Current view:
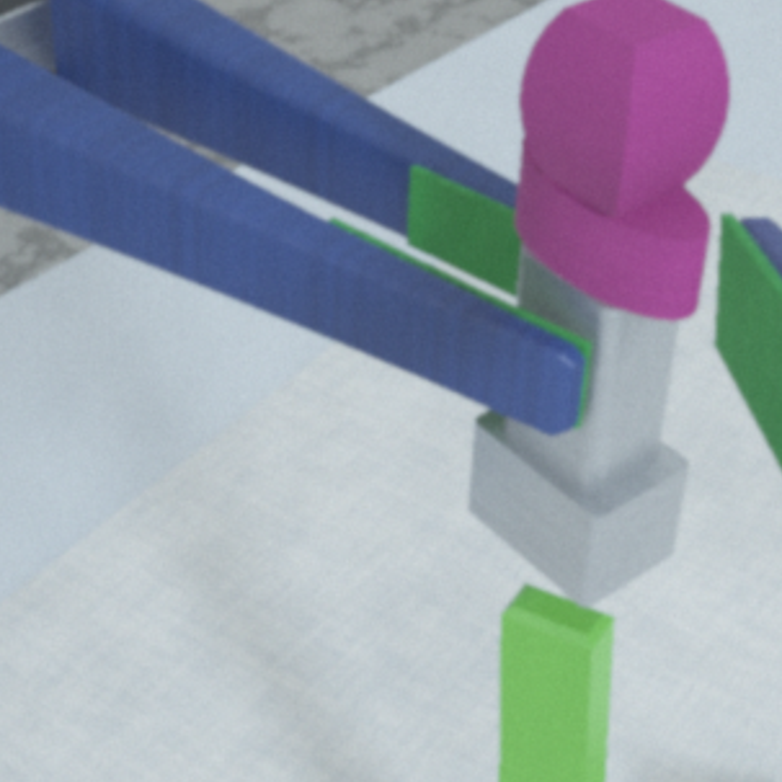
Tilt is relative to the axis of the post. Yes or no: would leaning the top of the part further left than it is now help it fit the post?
yes

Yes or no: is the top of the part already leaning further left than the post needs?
no

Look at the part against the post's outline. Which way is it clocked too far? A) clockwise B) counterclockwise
A

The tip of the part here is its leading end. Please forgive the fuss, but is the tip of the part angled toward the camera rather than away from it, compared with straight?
No

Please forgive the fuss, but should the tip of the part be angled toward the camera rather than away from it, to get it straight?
Yes

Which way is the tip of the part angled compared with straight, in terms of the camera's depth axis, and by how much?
Away from the camera, 2°

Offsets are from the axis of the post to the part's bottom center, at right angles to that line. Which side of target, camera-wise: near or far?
Far.

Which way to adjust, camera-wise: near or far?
Near.

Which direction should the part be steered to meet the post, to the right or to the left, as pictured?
It should be steered to the left.

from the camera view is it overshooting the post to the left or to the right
to the right

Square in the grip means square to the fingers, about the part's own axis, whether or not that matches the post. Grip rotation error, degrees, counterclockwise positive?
-12°

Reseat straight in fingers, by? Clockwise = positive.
-12°

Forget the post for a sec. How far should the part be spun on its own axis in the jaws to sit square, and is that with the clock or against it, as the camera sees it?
12 degrees against the clock
